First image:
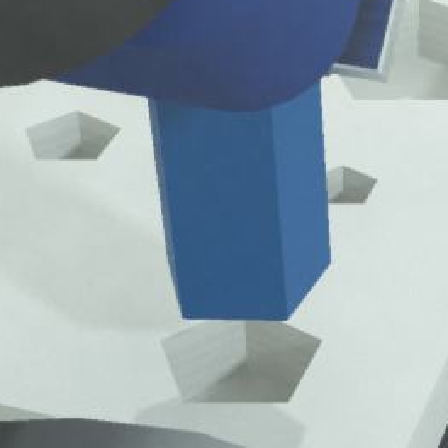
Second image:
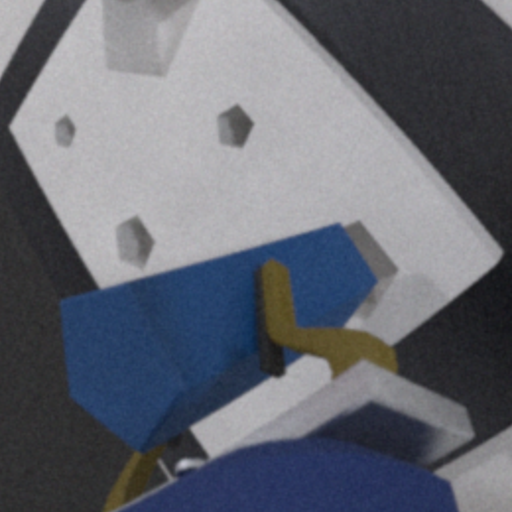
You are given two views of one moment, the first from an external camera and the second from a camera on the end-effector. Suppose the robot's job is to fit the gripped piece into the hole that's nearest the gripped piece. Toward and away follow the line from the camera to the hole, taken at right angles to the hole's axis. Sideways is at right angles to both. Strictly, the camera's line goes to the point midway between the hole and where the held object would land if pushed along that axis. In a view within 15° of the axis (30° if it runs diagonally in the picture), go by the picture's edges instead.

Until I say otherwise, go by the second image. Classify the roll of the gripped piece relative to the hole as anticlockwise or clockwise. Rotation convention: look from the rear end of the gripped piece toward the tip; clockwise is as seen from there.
Clockwise

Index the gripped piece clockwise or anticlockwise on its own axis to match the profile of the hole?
Anticlockwise

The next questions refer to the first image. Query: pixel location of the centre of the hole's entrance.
(239,357)

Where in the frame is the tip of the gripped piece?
(245,280)

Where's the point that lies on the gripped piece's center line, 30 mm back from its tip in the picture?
(233,152)

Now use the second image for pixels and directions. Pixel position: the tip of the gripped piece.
(325,276)

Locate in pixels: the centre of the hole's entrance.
(348,271)

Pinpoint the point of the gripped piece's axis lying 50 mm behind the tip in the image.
(227,319)

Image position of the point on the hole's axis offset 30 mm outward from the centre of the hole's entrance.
(310,290)

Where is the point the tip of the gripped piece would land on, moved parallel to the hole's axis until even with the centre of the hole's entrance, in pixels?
(348,265)

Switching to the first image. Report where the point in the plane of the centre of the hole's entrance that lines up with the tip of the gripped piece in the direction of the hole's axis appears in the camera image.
(248,353)
